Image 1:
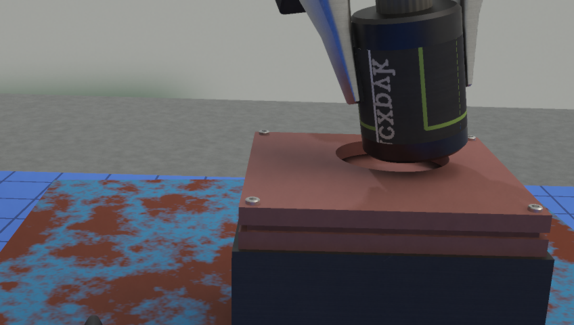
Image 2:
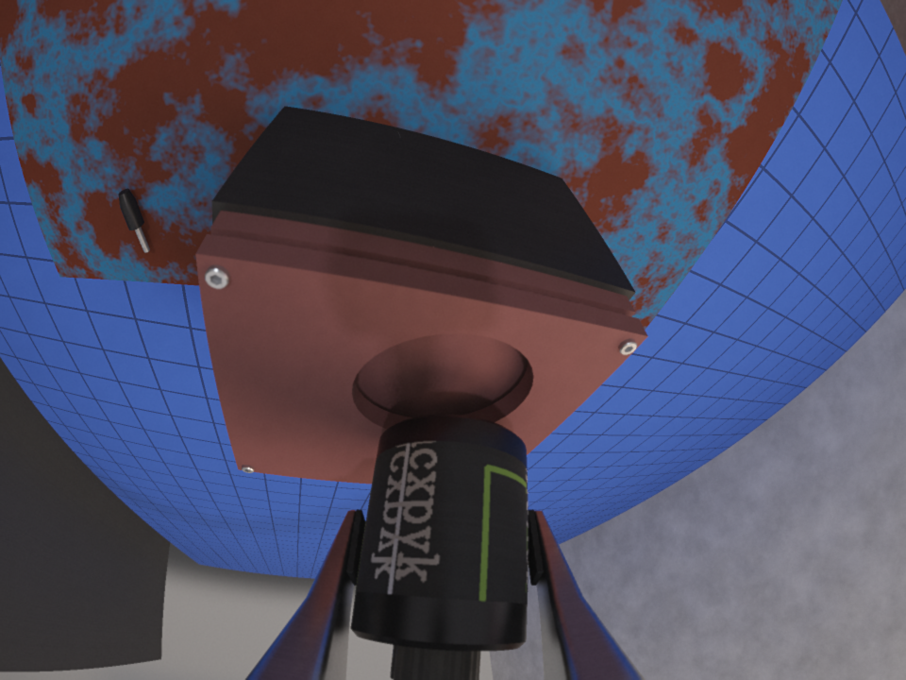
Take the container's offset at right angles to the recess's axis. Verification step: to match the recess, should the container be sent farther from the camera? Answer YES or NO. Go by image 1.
YES

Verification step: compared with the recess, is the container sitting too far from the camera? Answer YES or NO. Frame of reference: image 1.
NO

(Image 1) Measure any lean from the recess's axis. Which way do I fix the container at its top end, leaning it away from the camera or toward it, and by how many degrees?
Away from the camera, 5°

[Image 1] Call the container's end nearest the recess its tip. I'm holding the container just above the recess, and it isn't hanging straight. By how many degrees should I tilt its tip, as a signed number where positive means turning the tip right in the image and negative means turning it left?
-8°

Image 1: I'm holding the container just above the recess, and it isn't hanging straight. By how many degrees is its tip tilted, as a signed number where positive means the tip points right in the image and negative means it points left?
8°

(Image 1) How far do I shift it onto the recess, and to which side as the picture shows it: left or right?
11 mm to the left

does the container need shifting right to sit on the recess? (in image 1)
no
